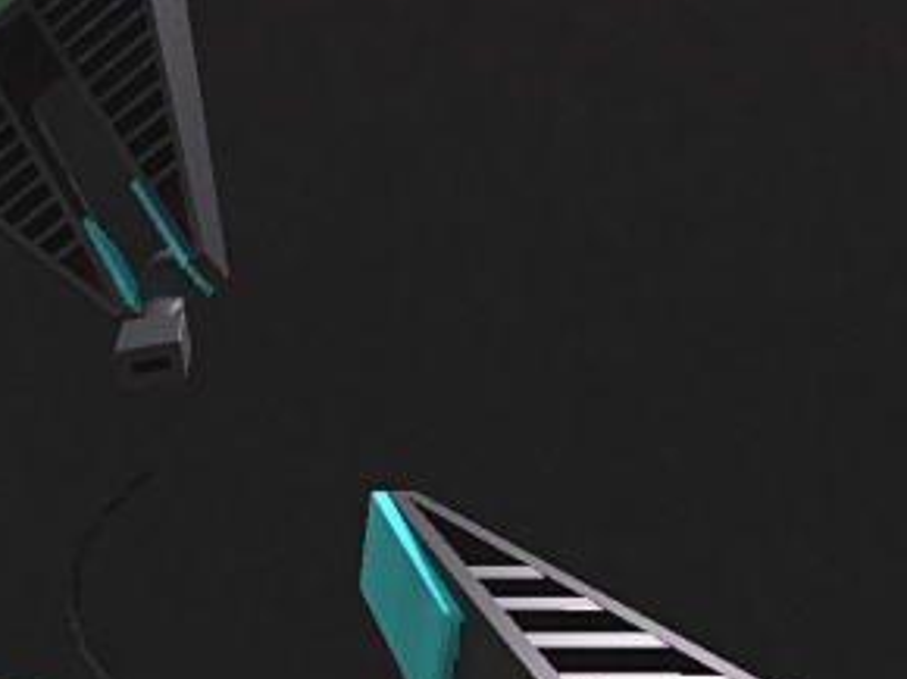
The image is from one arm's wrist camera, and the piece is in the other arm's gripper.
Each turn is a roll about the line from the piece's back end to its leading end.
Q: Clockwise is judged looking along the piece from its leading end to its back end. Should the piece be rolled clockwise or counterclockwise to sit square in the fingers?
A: counterclockwise
